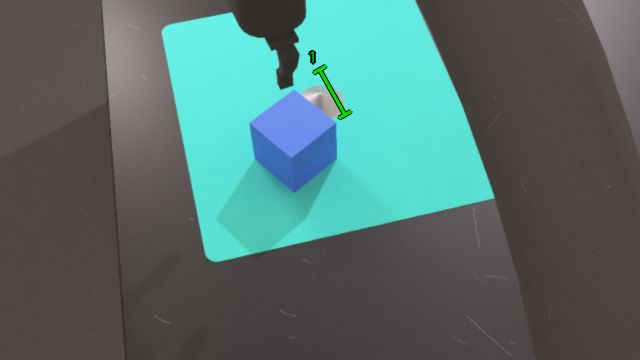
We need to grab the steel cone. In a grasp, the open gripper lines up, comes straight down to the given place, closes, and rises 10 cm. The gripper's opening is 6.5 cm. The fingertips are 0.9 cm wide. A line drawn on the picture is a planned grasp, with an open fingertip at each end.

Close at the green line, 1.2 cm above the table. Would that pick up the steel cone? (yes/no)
no
